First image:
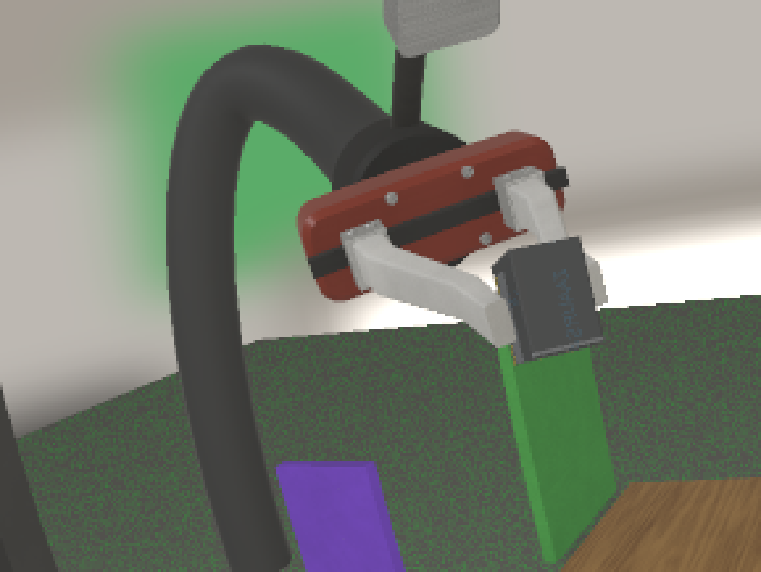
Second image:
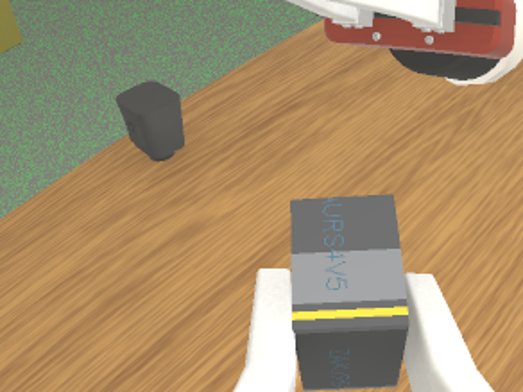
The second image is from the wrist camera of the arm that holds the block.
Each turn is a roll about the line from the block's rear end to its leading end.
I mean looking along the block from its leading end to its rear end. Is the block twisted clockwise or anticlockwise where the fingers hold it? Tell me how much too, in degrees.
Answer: 9.2° clockwise

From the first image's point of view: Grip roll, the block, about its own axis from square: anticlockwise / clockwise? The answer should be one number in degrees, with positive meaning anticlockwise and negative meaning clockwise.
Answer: -9.2

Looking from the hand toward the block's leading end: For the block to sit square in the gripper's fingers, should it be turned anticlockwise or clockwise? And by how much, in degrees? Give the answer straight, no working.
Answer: 9.2° clockwise
